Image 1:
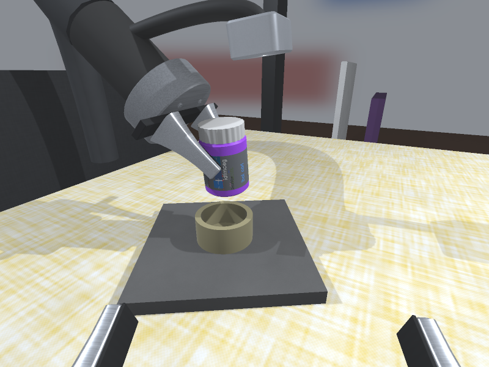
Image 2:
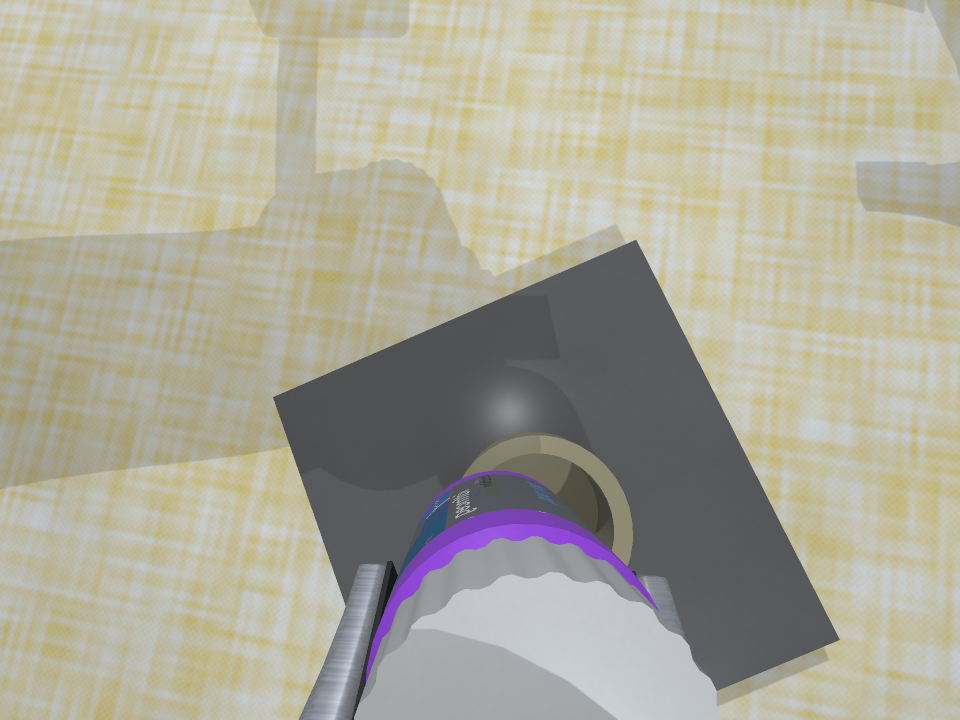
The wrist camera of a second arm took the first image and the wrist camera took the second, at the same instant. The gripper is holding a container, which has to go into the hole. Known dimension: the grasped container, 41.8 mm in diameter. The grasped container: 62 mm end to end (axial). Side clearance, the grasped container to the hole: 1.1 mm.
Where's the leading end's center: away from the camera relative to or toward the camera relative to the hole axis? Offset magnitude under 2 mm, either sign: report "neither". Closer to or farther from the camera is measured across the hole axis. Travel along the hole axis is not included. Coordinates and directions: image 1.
Away
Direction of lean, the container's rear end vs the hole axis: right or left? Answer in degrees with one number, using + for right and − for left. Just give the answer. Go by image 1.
-4
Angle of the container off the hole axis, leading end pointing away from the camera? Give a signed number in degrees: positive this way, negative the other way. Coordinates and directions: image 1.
5
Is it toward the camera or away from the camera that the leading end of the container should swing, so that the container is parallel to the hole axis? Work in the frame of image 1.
Toward
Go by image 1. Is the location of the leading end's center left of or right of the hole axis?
Right
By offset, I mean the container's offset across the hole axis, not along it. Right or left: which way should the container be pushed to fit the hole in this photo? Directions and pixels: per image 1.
It should be pushed to the left.
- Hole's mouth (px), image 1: (224, 214)
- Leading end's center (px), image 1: (227, 186)
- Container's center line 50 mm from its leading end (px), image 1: (222, 136)
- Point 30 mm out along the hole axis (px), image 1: (222, 185)
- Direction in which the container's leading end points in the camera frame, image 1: [0.06, 0.88, 0.47]
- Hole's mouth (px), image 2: (539, 528)
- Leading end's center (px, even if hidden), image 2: (496, 555)
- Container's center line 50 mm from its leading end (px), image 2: (525, 695)
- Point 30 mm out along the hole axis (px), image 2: (548, 563)
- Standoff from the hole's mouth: 0.023 m
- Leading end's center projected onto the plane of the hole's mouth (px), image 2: (499, 529)
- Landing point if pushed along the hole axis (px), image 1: (228, 208)
